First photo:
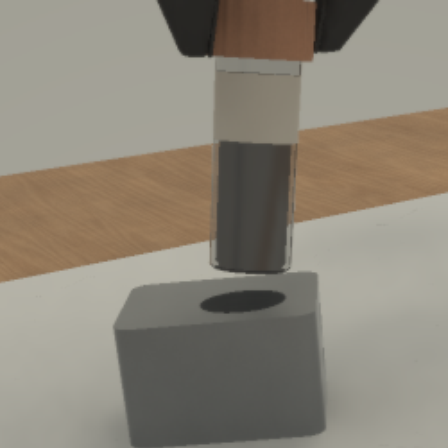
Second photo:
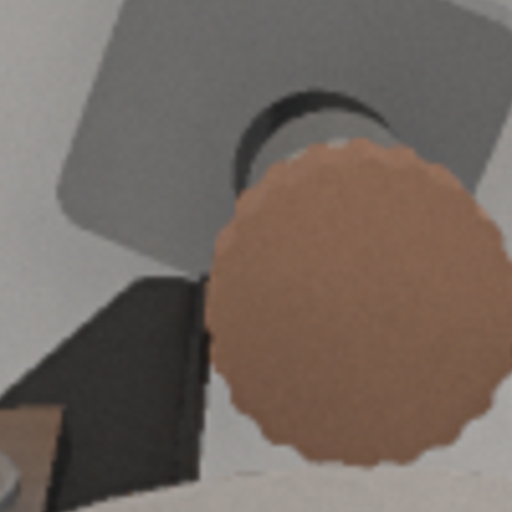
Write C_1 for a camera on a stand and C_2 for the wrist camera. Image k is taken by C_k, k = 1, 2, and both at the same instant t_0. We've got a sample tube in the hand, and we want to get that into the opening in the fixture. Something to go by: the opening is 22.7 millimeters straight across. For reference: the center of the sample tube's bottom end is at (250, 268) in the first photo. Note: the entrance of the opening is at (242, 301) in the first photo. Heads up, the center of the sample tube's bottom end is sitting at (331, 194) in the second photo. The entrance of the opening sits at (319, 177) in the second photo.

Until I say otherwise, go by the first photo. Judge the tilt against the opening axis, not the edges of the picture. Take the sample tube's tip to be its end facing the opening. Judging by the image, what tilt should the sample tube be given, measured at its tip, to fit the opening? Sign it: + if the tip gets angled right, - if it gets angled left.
8°

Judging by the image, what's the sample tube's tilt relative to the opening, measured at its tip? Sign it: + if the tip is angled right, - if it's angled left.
-8°

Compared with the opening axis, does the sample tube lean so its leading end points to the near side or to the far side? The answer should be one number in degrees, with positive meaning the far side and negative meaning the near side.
-5

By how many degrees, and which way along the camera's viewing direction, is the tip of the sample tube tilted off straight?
5° toward the camera
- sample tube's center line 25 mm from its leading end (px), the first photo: (254, 166)
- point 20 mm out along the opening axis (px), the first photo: (234, 222)
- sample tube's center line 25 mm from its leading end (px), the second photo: (342, 232)
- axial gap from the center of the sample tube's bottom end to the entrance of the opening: 0.81 cm
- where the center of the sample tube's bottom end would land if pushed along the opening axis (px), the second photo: (339, 182)
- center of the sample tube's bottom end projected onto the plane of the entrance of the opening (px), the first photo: (253, 299)
